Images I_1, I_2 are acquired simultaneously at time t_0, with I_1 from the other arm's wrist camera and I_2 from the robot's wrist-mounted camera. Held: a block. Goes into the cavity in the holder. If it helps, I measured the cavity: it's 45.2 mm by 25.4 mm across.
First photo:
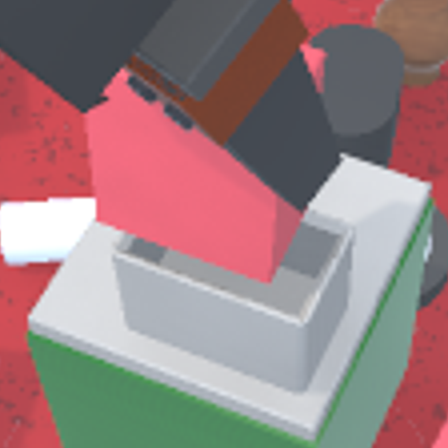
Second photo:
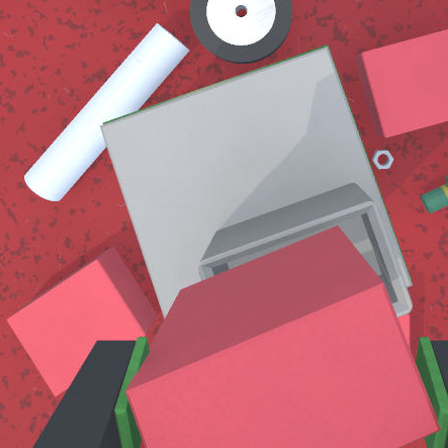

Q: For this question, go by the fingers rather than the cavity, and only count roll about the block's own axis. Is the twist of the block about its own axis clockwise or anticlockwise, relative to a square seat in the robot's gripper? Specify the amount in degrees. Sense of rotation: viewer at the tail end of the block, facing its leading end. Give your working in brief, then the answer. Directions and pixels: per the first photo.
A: Across its leading end, its midline runs from (122, 187) to (286, 247)
Square in the fingers, that would run from (141, 167) to (268, 269)
So it's rolled about 21° anticlockwise
Answer: anticlockwise, 21°

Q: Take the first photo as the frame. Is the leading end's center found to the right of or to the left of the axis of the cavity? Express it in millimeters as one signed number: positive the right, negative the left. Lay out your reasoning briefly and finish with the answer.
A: Leading end at (203, 217), cavity at (233, 238)
Gap along the axis ≈ 3.6 mm
Pushed straight in, it lands at (204, 226)
Its miss has a component of 27.9 px to the left
Scale that way ≈ 4.14 px/mm
Offset = 27.9 / 4.14 = 6.7 mm
Answer: -6.7

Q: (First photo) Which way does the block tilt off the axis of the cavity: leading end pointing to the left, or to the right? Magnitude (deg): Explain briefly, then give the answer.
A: Leading end at (203, 217)
20 mm back along its center line: (203, 161)
If it were straight, that would be at (198, 162)
The difference has a component of 5.3 px to the right
At about 4.43 px/mm, that's 5.3 / 4.43 = 1.2 mm
Its tail end leans asin(1.2 / 20) = 3° that way, so its leading end points to the left
Answer: left, 3°

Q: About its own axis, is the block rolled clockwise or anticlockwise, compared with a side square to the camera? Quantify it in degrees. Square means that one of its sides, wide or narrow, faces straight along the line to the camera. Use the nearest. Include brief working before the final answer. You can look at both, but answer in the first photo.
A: Across its leading end, its midline runs from (122, 187) to (286, 247)
Square to the camera, that would run from (113, 215) to (292, 218)
So it's rolled about 24° clockwise
Answer: clockwise, 24°

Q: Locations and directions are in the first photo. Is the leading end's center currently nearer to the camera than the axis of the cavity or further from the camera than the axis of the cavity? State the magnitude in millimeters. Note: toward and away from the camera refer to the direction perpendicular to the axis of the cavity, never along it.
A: further, 4.2 mm

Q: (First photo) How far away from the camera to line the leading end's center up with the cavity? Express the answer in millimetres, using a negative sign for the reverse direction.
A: -4.2

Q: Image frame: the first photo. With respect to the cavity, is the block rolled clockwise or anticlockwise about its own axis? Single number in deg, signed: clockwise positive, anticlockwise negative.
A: -2

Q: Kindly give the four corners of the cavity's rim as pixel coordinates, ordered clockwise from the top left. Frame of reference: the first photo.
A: (173, 170), (339, 230), (298, 310), (125, 246)

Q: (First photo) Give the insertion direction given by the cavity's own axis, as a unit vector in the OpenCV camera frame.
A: [-0.03, 0.52, 0.85]

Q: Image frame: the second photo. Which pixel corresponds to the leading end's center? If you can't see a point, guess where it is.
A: (276, 300)

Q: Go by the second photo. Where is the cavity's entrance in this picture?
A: (305, 287)

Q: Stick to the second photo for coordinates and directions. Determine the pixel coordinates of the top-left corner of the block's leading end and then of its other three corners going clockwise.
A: (183, 290), (336, 227), (368, 311), (215, 376)

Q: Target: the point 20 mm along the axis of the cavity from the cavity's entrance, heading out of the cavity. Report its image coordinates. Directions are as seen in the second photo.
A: (309, 318)

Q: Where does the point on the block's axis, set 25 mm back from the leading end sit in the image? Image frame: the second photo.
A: (279, 340)

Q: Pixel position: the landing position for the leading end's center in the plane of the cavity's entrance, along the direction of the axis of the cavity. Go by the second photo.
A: (276, 295)

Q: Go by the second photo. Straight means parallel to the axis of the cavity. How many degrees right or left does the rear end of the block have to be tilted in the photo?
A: 2° left.

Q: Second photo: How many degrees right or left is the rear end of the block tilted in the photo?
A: 2° right.
